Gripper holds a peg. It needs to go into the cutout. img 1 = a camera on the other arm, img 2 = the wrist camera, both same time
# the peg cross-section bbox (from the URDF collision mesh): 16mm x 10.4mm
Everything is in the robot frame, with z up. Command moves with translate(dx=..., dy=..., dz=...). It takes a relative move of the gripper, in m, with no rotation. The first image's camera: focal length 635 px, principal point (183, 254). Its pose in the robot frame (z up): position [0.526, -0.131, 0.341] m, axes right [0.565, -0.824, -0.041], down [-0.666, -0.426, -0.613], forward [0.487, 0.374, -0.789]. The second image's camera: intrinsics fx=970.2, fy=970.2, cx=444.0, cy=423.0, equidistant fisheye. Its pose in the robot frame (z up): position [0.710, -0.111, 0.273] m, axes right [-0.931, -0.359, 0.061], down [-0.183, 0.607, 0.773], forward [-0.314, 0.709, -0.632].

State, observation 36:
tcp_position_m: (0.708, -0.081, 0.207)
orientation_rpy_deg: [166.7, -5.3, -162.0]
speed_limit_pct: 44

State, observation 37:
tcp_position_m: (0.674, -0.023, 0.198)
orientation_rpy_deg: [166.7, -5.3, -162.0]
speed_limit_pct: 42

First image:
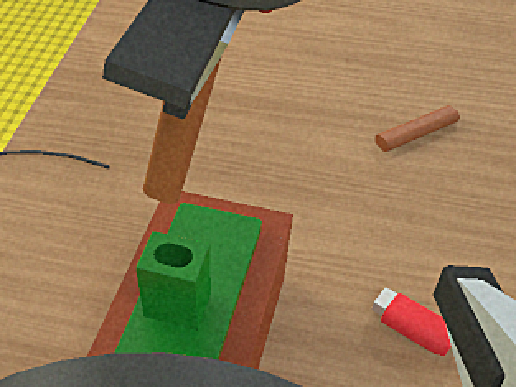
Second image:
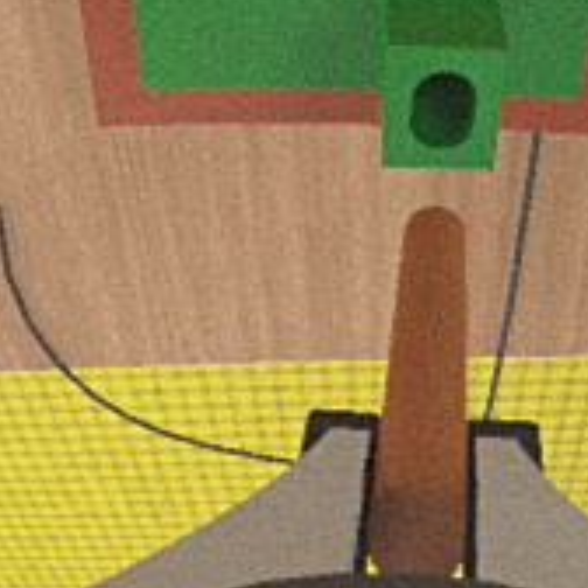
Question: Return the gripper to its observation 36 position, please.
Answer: translate(dx=0.034, dy=-0.058, dz=0.009)

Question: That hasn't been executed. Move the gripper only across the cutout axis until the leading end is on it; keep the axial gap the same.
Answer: translate(dx=-0.002, dy=-0.005, dz=0.000)

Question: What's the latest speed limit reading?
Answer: 42%
